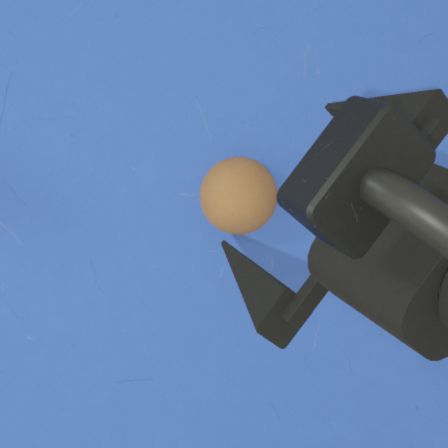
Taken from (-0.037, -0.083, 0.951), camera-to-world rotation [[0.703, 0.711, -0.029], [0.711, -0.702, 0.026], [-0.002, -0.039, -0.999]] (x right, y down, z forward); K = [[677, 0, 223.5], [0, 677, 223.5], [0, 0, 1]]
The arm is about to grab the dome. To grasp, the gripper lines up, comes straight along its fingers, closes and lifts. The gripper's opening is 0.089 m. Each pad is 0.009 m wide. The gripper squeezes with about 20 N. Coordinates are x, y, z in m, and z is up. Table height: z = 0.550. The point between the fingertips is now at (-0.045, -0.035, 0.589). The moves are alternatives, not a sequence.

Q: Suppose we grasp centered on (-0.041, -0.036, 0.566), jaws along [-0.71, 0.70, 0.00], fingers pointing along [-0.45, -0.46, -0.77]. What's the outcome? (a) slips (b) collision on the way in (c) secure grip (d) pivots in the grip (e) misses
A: e

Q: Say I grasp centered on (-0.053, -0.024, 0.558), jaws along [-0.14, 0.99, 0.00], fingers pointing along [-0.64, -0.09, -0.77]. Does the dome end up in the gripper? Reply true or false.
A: false

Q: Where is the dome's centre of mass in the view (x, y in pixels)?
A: (238, 194)

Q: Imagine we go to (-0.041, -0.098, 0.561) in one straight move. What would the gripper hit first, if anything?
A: The dome
